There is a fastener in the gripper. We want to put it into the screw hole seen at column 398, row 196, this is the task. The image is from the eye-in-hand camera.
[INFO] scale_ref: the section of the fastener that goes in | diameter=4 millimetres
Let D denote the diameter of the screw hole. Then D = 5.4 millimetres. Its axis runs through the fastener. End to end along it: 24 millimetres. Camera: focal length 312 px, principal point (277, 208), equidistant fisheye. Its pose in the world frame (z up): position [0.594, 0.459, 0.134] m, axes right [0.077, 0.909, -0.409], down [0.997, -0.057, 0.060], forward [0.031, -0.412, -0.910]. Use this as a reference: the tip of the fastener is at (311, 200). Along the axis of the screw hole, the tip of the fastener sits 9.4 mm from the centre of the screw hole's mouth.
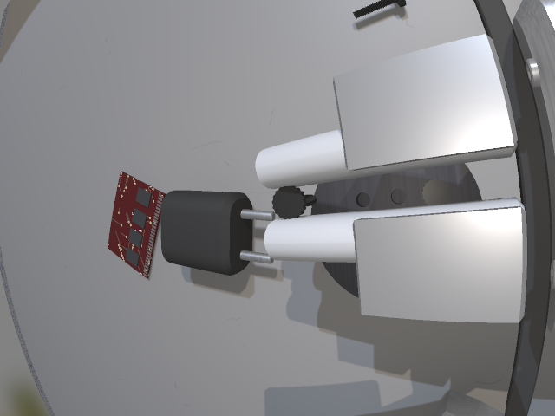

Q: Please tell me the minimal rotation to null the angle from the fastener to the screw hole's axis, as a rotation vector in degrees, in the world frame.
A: [3, 0, 0]
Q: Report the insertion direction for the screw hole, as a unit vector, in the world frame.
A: [0.00, 0.00, -1.00]
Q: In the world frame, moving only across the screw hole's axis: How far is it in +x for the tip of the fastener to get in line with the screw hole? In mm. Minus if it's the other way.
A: 1.0
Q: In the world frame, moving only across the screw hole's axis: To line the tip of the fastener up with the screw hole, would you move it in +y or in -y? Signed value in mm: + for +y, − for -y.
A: 29.9
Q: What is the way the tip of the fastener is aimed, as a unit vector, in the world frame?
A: [0.00, -0.05, -1.00]
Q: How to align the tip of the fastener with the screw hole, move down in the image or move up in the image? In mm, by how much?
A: Up, 1.6 mm
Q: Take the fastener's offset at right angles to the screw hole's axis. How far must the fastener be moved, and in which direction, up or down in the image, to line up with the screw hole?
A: 1.6 mm up
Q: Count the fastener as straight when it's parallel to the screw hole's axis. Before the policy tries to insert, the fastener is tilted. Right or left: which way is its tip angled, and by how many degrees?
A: Left, 3 degrees
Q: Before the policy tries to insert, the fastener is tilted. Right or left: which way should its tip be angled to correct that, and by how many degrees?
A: Right, 3 degrees
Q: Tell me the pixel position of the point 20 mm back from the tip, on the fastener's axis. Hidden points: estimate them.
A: (293, 202)
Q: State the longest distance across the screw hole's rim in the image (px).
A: 15 px
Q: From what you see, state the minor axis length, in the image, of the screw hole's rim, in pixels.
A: 15 px
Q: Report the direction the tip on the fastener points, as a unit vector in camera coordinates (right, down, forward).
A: [0.37, -0.05, 0.93]
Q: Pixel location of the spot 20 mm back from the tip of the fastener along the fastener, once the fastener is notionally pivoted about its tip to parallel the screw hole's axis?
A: (290, 202)
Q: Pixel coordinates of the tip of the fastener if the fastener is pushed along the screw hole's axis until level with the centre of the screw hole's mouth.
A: (318, 199)
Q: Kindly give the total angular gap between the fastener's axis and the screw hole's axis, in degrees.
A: 3°
